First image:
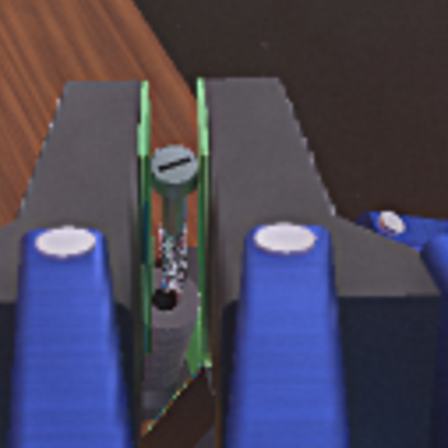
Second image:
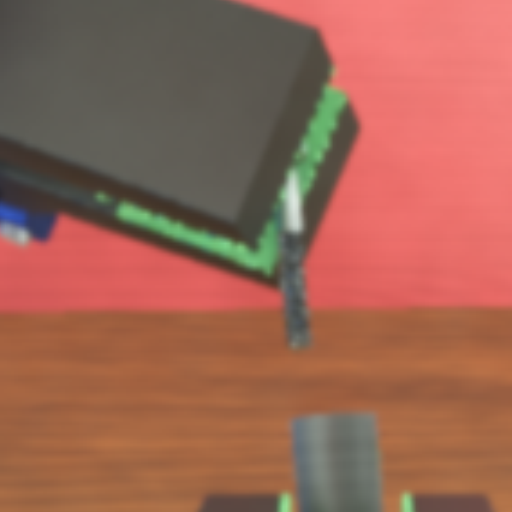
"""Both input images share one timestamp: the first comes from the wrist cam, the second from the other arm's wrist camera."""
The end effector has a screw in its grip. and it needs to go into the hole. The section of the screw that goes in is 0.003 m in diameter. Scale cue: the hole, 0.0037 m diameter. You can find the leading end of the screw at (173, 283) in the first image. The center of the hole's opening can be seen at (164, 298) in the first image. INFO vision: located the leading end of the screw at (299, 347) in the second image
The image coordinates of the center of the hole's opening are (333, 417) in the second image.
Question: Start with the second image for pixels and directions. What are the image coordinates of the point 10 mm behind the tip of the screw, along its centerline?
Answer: (291, 261)
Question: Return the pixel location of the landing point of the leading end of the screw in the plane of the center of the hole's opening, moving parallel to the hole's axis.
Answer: (305, 419)
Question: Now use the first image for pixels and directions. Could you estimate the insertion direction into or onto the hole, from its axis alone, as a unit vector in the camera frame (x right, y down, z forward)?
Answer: [-0.14, 0.62, 0.77]
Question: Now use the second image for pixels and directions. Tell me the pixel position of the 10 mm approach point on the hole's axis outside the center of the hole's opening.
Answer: (326, 327)
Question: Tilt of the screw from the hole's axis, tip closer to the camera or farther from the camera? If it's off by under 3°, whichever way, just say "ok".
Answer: Closer
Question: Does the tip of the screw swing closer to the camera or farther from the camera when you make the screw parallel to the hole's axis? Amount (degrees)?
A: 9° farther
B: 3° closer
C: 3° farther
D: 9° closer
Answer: A
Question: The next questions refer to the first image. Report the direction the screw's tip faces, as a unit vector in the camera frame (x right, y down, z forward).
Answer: [0.01, 0.59, 0.81]
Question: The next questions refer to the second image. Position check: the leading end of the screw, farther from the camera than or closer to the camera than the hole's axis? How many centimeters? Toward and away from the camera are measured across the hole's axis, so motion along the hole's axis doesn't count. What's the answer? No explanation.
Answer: 0.08 cm farther
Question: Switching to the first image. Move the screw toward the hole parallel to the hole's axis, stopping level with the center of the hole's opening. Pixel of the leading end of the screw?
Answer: (163, 318)
